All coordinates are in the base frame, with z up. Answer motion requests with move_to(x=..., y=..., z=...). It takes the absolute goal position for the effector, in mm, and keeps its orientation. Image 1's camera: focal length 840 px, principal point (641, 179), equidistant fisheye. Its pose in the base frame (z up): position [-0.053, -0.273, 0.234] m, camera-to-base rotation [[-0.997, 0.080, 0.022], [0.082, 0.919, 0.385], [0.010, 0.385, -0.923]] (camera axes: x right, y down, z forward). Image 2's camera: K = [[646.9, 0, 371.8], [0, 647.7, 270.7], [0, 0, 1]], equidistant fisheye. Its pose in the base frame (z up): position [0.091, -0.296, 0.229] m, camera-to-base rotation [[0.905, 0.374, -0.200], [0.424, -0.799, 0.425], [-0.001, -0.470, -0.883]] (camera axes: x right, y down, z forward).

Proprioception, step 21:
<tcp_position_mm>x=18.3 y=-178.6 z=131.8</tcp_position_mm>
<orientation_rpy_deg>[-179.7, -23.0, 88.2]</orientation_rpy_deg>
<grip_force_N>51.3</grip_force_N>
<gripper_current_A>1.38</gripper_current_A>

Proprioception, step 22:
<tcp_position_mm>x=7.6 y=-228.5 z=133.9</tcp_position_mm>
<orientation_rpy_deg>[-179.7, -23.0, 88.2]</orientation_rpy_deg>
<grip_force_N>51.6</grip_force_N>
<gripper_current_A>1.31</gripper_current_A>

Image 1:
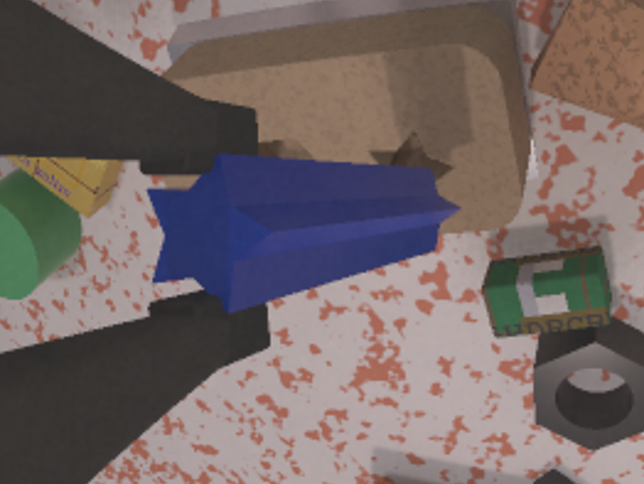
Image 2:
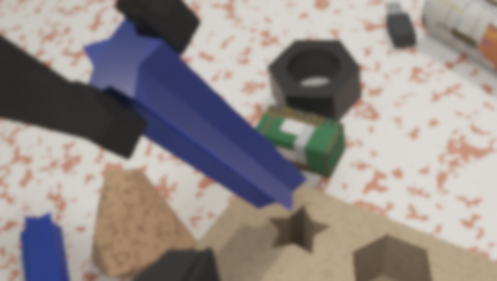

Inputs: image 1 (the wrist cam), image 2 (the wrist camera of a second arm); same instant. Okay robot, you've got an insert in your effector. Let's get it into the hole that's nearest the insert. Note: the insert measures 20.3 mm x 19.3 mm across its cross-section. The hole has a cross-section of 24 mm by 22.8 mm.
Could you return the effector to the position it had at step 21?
move_to(x=18.3, y=-178.6, z=131.8)
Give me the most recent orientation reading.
[-179.7, -23.0, 88.2]
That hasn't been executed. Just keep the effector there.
move_to(x=7.6, y=-228.5, z=133.9)
